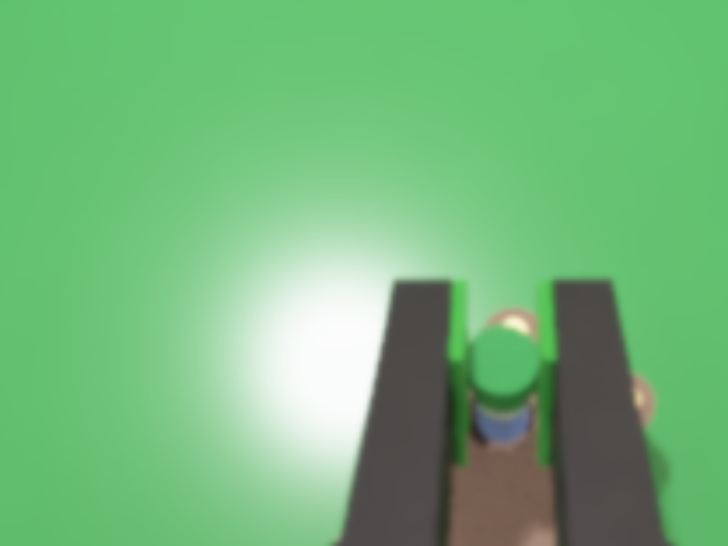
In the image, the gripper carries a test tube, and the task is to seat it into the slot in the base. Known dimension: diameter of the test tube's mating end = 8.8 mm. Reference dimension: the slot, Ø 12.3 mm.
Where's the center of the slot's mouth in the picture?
(499, 415)
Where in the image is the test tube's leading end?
(503, 419)
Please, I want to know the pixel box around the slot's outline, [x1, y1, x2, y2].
[465, 382, 534, 449]
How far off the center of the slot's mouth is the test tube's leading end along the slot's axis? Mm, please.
Can't tell exactly when looking along the axis: about 0 to 6 mm. A side view would settle it.
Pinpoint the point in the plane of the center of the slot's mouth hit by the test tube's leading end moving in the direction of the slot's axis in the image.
(503, 423)
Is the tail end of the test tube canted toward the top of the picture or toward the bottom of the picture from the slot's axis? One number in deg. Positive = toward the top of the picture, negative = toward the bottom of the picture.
0
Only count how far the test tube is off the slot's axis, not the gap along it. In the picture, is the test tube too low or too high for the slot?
It's too low in the picture.
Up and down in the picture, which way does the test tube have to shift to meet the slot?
Up
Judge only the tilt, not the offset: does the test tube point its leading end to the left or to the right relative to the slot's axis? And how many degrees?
0°
